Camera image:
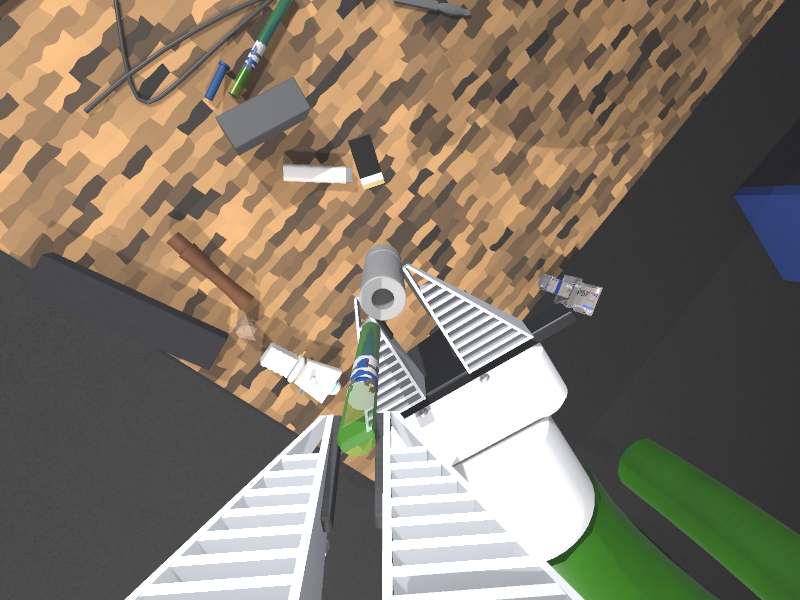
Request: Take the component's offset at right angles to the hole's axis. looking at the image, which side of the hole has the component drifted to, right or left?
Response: left
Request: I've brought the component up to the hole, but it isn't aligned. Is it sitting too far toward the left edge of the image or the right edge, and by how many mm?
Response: The left edge, 4.6 mm
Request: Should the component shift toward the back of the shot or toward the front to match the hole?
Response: Toward the front
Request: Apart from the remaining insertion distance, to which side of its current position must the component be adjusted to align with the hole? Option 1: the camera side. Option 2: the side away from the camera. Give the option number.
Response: 1
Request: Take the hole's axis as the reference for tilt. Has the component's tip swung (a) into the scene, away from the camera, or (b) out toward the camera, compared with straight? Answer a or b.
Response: a
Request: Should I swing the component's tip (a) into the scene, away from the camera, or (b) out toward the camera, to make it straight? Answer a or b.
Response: b
